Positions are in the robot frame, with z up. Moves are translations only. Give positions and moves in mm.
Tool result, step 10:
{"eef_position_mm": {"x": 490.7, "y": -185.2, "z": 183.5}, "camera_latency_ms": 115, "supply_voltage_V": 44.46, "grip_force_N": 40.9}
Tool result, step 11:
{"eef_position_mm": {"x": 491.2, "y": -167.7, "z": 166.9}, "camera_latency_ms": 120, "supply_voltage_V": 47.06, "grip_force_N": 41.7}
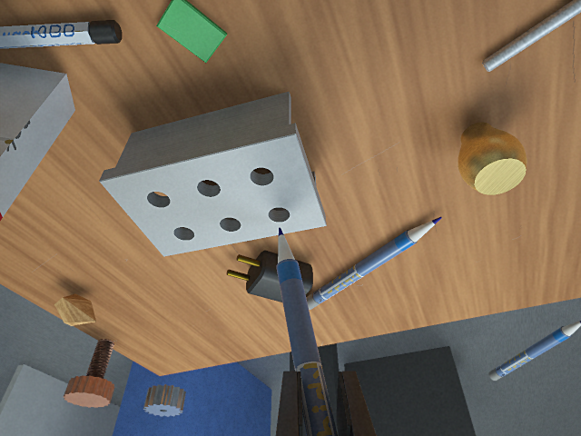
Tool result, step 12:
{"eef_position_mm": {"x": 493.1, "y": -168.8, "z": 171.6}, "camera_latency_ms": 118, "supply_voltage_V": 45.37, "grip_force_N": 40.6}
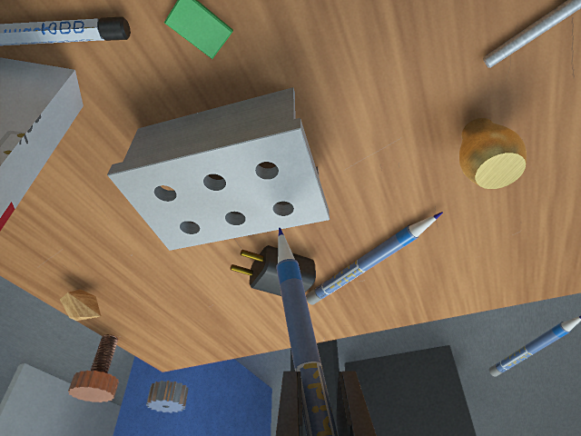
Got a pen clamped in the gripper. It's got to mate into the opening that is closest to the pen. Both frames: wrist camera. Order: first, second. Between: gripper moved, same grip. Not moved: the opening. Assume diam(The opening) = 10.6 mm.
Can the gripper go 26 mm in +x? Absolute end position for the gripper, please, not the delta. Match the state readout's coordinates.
{"x": 519.1, "y": -168.8, "z": 171.6}

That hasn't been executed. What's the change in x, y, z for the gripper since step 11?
{"x": 1.9, "y": -1.1, "z": 4.7}

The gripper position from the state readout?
{"x": 493.1, "y": -168.8, "z": 171.6}
